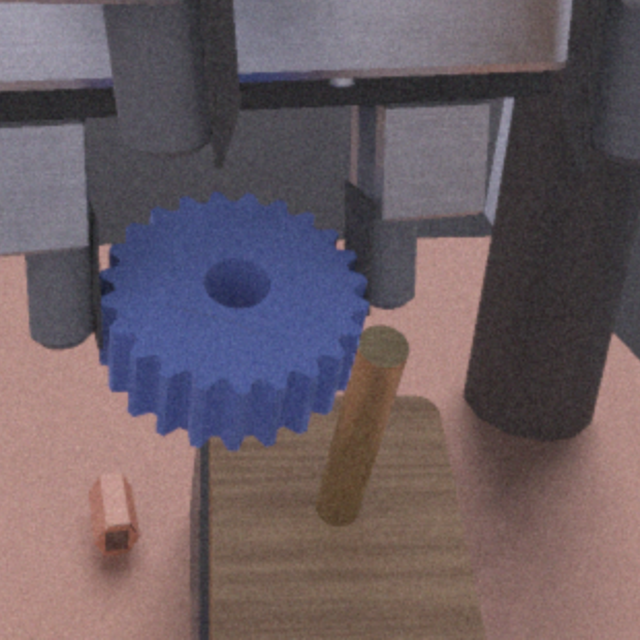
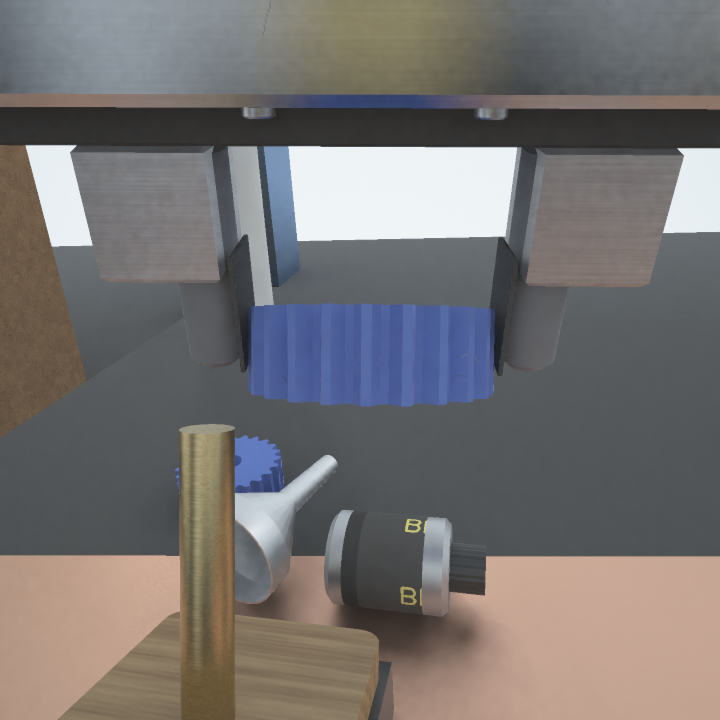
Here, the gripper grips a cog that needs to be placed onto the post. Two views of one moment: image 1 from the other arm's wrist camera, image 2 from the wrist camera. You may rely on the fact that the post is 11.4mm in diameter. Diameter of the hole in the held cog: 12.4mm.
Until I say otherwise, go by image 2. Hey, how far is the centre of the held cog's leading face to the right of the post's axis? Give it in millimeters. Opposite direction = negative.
33.8

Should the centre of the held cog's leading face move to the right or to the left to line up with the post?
left

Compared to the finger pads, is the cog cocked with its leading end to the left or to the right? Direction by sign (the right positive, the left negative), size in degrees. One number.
0

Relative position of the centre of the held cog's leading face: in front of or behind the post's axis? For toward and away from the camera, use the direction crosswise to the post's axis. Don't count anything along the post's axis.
in front

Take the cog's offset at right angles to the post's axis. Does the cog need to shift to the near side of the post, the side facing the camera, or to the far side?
far

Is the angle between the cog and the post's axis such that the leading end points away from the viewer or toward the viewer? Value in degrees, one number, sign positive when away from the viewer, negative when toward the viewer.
0
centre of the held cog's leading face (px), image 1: [229, 340]
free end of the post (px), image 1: [383, 345]
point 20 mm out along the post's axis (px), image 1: [401, 282]
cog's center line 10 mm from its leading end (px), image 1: [234, 307]
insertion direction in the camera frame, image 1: [-0.18, 0.76, 0.62]
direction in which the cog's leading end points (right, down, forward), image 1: [-0.18, 0.76, 0.62]
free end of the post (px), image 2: [207, 428]
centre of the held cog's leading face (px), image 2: [370, 390]
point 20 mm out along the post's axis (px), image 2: [207, 333]
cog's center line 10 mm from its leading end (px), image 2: [371, 342]
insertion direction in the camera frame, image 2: [-0.01, 1.00, 0.05]
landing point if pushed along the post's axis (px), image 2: [369, 431]
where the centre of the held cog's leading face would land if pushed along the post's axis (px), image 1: [225, 367]
